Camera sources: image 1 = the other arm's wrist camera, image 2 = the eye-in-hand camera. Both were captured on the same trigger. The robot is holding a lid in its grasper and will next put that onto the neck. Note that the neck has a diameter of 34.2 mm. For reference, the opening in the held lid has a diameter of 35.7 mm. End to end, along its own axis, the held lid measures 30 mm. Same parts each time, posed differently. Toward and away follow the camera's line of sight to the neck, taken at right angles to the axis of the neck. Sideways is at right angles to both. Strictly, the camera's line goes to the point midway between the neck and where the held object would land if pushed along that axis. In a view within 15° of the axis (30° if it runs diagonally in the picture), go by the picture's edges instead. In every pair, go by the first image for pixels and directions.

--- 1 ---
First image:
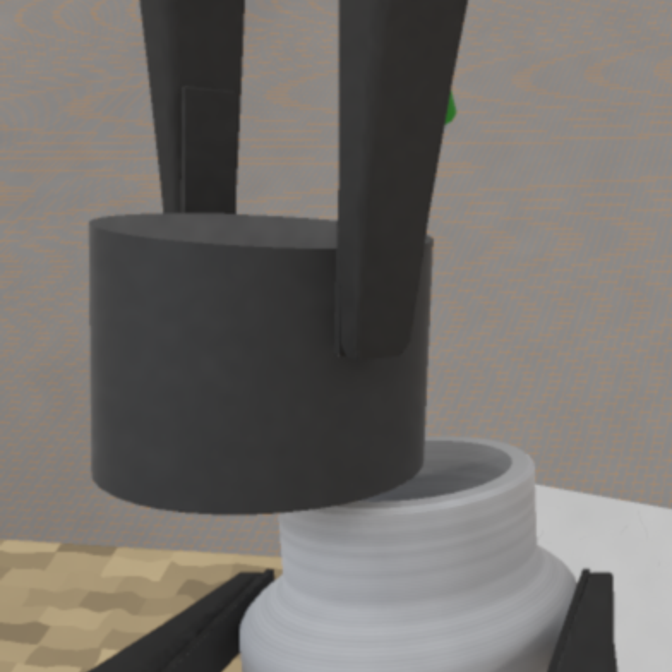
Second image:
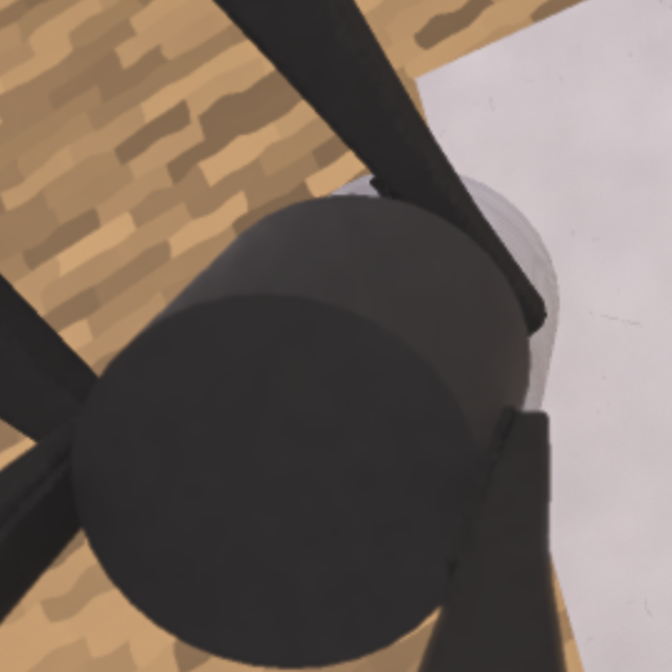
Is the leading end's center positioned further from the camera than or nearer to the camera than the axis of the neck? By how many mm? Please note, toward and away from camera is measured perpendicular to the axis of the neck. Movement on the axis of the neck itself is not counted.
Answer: 3.2 mm nearer
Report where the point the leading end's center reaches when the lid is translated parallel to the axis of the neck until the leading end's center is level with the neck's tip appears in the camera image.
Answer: (269, 490)

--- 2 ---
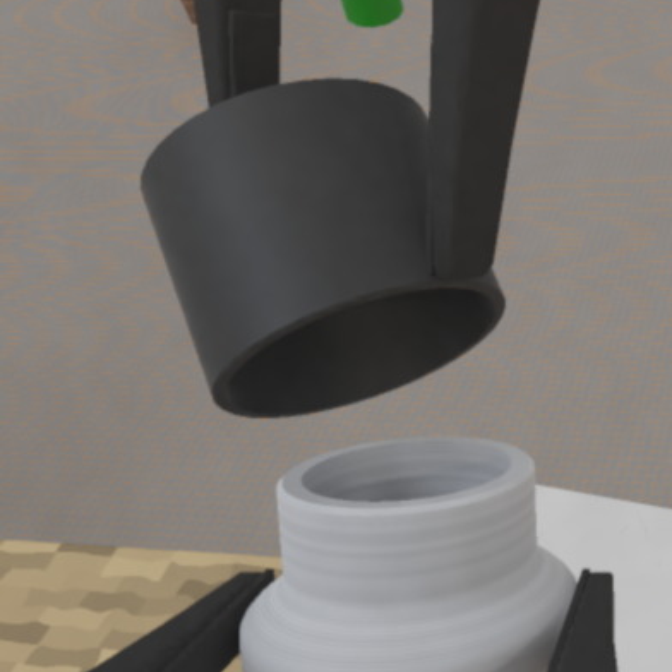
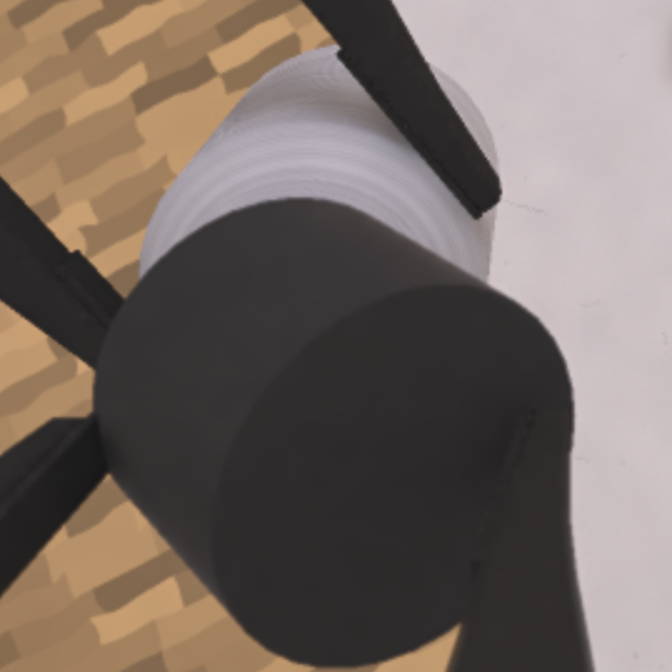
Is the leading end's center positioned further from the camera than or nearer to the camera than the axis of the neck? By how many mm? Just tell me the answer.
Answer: 1.7 mm nearer
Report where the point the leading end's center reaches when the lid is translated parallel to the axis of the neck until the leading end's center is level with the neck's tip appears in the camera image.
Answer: (375, 475)

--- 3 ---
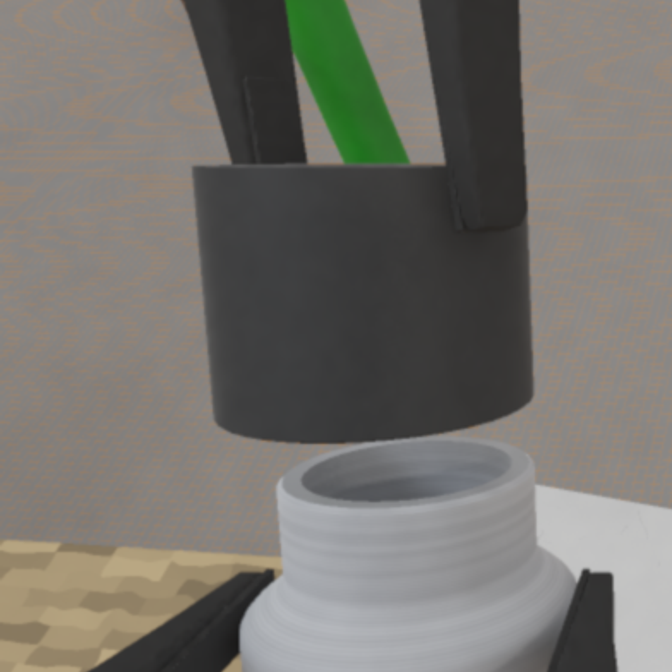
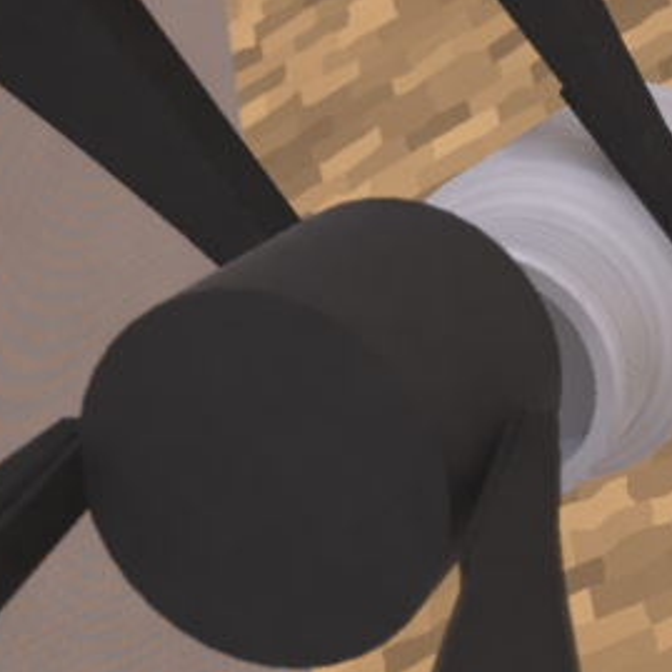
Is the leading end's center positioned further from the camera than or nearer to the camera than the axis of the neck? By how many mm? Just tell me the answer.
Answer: 8.1 mm nearer
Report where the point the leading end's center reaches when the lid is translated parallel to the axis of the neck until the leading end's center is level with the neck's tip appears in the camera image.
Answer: (386, 488)

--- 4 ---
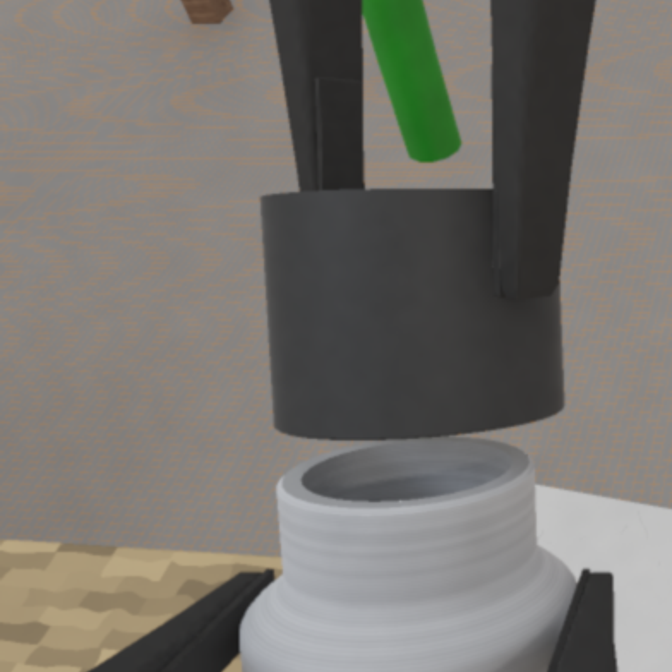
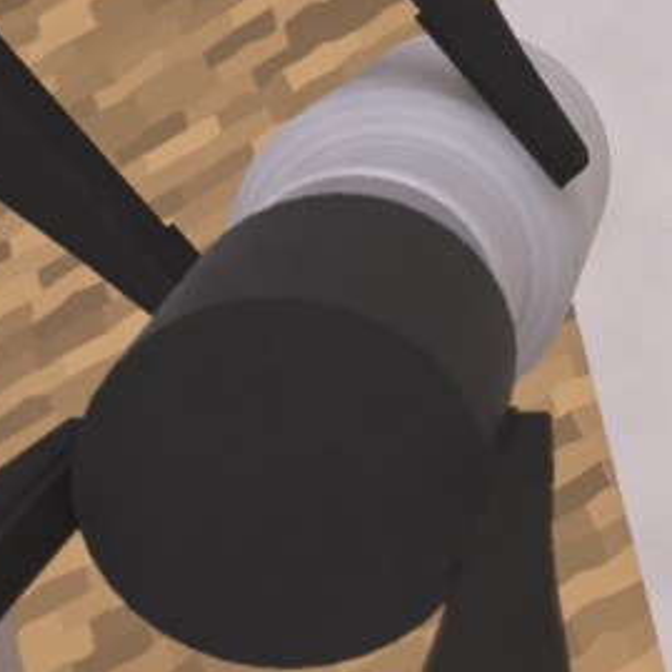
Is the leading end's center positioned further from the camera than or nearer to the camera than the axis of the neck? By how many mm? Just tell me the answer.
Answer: 1.4 mm further
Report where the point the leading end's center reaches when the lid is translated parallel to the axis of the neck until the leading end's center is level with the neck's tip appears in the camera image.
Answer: (427, 463)

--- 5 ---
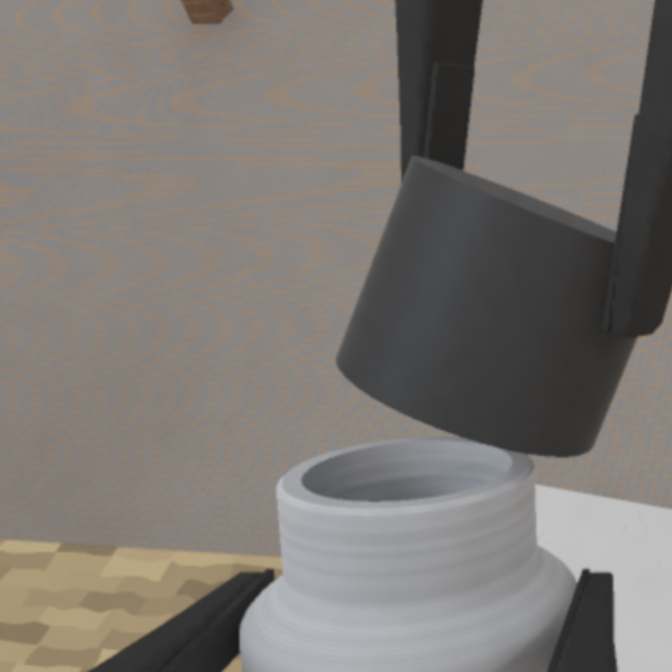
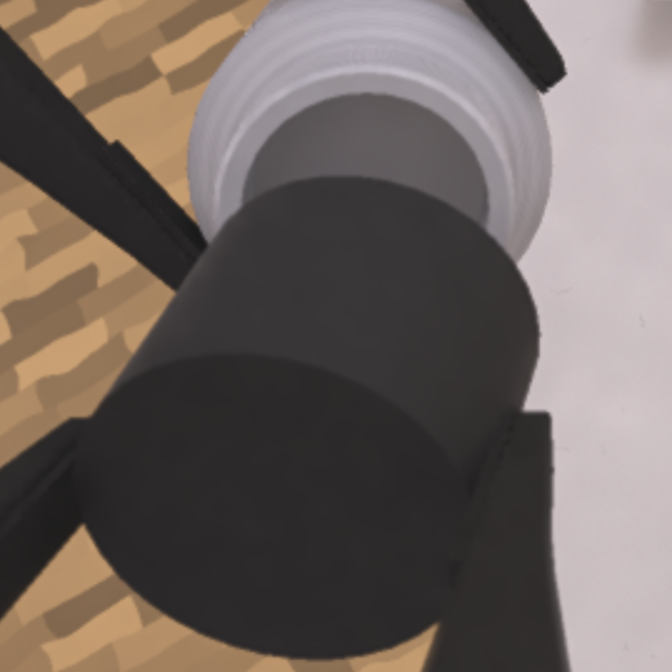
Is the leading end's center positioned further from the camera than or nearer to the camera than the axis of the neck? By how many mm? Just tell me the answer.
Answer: 6.5 mm further
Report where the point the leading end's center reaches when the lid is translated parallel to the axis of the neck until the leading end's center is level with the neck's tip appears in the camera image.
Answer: (471, 450)
